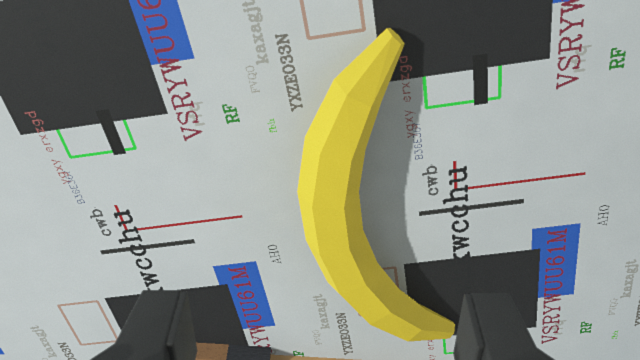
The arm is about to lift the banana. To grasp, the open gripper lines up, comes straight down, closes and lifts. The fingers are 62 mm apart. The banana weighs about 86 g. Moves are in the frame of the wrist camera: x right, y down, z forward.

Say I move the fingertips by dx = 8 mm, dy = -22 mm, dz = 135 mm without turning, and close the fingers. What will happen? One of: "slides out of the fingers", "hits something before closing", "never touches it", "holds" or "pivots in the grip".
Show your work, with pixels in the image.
Open fingertips: (272, 203) and (409, 204)
Their height above the table: 29 mm
Way in: clear.
Between the pads: nothing. They close 3 mm short of it.
Answer: never touches it
